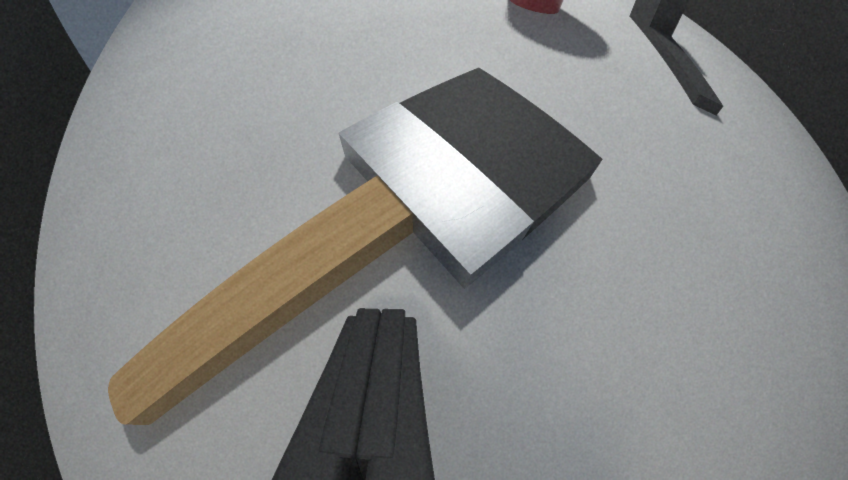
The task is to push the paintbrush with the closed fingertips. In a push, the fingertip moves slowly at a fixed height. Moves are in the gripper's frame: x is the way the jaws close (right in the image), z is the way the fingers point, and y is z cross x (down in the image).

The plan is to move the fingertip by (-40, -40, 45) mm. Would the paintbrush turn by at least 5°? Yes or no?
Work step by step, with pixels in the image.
The push goes from (383, 333) to (286, 160).
In the image, it goes mostly up.
The center of mass is at (398, 202).
The push's line passes left of the center of mass.
Pushing up, left of the center of mass, turns it clockwise.
Answer: Yes

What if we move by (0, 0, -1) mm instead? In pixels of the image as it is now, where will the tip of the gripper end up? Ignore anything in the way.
(381, 335)
